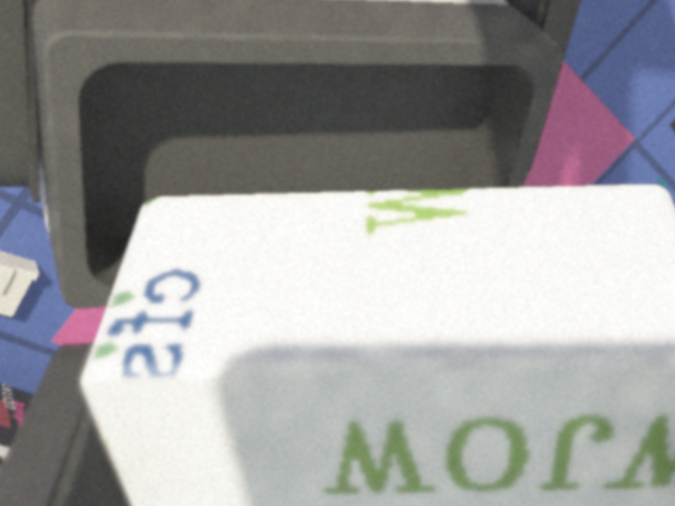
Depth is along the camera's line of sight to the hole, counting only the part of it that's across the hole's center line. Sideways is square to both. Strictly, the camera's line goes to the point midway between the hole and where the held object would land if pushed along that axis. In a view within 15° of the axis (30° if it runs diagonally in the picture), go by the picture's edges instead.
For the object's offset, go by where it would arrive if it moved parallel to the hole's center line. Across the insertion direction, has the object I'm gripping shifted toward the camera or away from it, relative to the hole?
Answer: It has shifted away from the camera.
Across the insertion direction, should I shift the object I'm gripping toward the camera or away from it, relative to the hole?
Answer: I should shift it toward the camera.
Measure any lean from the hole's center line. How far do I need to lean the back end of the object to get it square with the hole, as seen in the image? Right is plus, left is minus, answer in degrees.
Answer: 20°
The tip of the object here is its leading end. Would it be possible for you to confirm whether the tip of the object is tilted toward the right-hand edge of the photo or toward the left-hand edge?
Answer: It is tilted toward the right-hand edge.
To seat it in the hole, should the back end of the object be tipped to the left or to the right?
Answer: right
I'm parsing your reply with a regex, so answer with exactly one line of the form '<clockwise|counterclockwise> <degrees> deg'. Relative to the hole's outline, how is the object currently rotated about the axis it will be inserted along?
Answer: counterclockwise 12 deg
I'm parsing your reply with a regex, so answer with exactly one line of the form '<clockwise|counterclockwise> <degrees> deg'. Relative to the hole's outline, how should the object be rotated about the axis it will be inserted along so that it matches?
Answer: clockwise 12 deg
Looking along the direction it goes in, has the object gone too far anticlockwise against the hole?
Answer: Yes
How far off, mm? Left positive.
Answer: -1.3 mm
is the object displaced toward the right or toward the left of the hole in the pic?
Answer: toward the right
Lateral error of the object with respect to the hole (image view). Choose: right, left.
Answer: Right
